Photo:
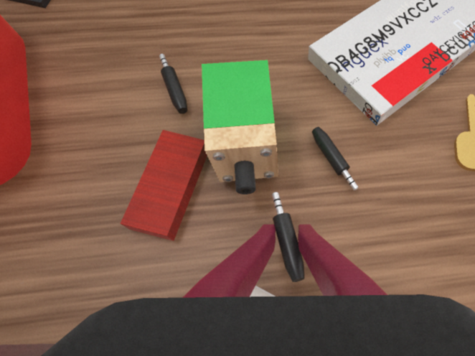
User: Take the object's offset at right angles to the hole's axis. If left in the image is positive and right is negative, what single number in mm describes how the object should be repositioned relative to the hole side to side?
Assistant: +15 mm

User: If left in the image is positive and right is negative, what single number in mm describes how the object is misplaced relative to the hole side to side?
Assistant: -15 mm

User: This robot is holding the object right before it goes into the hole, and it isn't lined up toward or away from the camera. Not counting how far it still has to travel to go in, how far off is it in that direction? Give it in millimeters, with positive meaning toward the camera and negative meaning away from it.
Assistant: +4 mm

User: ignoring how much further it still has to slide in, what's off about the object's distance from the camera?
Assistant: it's too close

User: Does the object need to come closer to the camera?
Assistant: No.

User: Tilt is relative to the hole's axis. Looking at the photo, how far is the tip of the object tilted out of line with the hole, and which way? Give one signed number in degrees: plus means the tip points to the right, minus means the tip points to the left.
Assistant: -7.8°

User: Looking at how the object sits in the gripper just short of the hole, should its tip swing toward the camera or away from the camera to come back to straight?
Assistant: Its tip should swing 7.4° toward the camera.

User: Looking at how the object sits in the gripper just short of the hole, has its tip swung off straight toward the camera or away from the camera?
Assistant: Its tip has swung 7.4° away from the camera.
